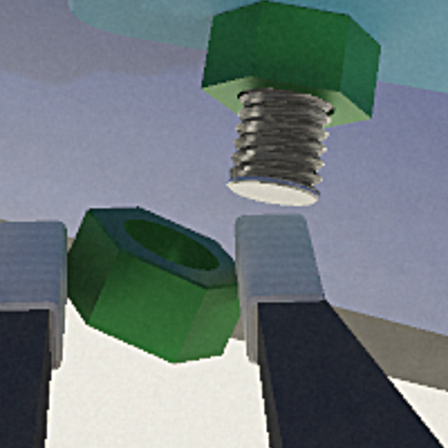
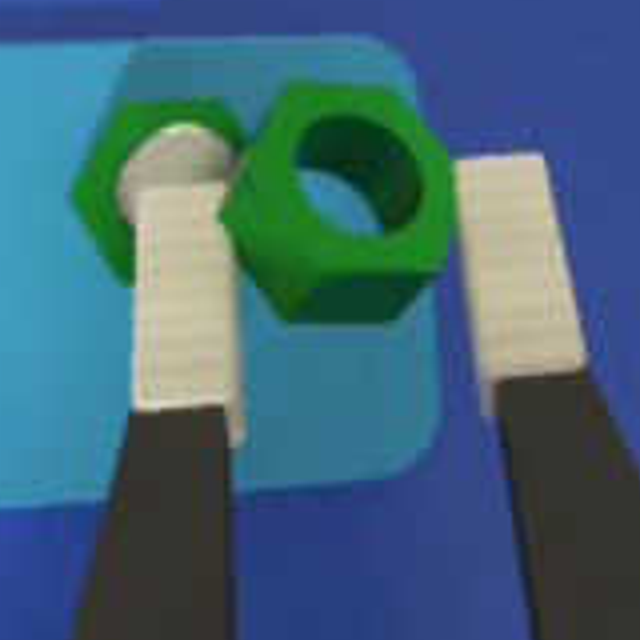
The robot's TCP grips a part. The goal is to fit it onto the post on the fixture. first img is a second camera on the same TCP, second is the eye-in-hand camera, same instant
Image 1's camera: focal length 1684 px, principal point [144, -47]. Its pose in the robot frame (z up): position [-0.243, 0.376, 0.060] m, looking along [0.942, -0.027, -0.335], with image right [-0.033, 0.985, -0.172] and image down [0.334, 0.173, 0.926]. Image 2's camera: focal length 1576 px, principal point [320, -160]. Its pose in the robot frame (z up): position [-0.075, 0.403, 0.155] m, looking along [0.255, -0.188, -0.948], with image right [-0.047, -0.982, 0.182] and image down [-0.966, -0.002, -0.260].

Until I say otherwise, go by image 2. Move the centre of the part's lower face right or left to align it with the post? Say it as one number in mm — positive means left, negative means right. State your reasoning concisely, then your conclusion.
Leading end at [319, 229], post at [185, 184]
Gap along the axis ≈ 7.8 mm
Pushed straight on, it lands at [302, 231]
Its miss has a component of 117.5 px right
Scale that way ≈ 11.95 px/mm
Offset = 117.5 / 11.95 = 9.8 mm
Answer: 9.8

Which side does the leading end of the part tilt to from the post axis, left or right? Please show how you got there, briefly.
Leading end at [319, 229]
10 mm back along its center line: [367, 162]
If it were straight, that would be at [344, 225]
The difference has a component of 27.4 px right
At about 13.33 px/mm, that's 27.4 / 13.33 = 2.1 mm
Its tail end leans asin(2.1 / 10) = 12° that way, so its leading end points left
Answer: Left

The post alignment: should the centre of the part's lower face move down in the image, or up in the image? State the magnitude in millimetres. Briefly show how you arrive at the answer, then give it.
Leading end at [319, 229], post at [185, 184]
Gap along the axis ≈ 7.8 mm
Pushed straight on, it lands at [302, 231]
Its miss has a component of 46.5 px down in the image
Scale that way ≈ 12.36 px/mm
Offset = 46.5 / 12.36 = 3.8 mm
Answer: Up, 3.8 mm

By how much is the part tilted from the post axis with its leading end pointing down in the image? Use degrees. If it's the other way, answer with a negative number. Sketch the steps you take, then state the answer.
Leading end at [319, 229]
10 mm back along its center line: [367, 162]
If it were straight, that would be at [344, 225]
The difference has a component of 64.6 px up in the image
At about 13.94 px/mm, that's 64.6 / 13.94 = 4.6 mm
Its tail end leans asin(4.6 / 10) = 27° that way, so its leading end points down in the image
Answer: 27
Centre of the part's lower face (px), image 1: [171, 244]
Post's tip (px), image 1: [272, 194]
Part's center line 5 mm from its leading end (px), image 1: [152, 288]
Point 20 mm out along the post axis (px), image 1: [243, 387]
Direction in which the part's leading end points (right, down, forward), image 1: [0.39, -0.91, -0.14]
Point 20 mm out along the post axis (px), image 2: [214, 169]
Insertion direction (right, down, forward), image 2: [-0.18, 0.26, 0.95]
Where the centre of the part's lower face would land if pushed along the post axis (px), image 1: [184, 169]

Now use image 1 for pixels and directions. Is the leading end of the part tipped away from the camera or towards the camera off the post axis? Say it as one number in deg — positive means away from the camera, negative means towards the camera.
-27

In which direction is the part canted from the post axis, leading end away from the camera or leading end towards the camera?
Towards

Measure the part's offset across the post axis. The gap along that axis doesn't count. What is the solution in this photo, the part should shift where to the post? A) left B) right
B
